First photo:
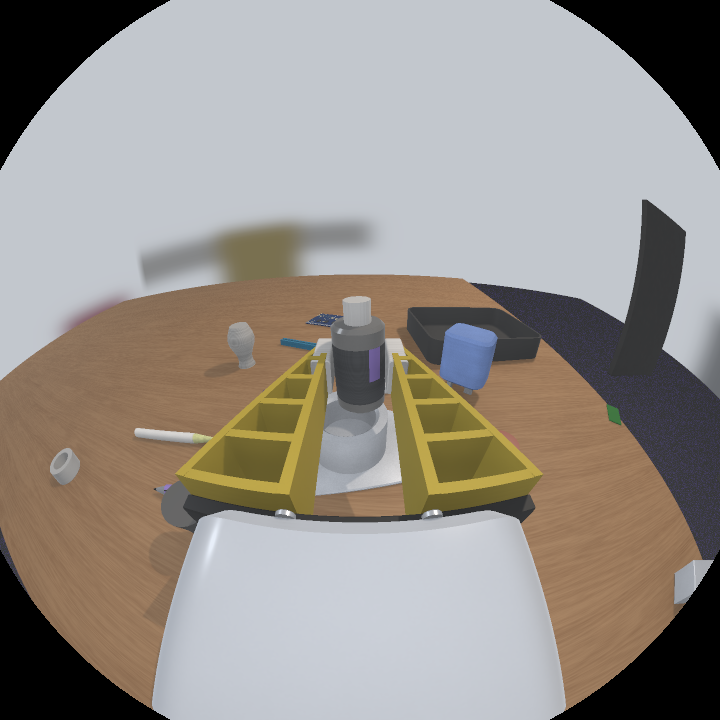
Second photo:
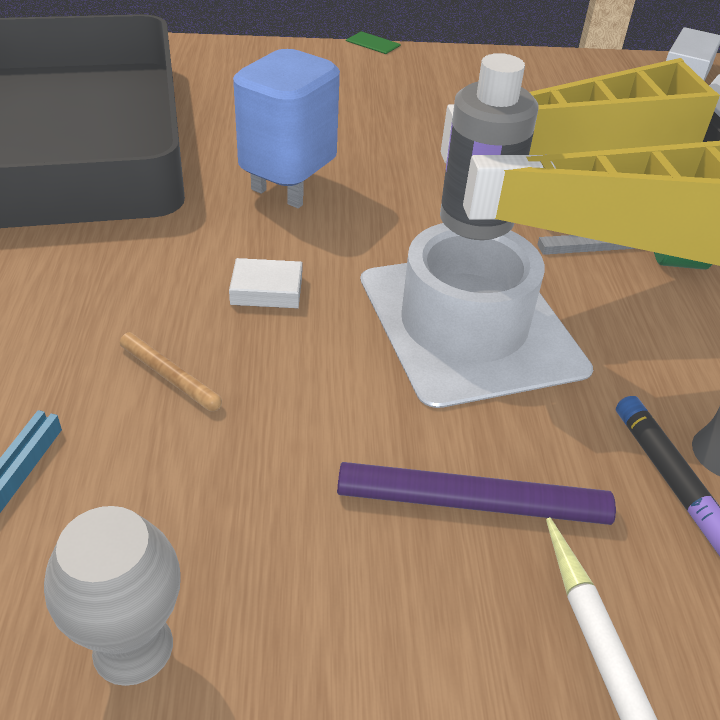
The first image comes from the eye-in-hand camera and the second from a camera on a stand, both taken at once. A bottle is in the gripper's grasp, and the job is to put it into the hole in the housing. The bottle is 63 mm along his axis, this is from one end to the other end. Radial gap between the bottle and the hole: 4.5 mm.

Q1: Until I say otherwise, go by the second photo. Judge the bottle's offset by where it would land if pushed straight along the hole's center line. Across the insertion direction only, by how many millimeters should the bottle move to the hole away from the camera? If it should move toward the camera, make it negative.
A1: -9 mm
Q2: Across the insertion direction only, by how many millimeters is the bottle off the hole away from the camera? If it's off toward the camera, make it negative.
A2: +9 mm
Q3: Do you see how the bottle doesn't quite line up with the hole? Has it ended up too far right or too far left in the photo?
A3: It's ended up too far left.
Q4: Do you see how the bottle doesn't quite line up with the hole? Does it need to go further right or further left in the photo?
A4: It needs to go further right.
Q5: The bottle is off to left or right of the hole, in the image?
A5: Left
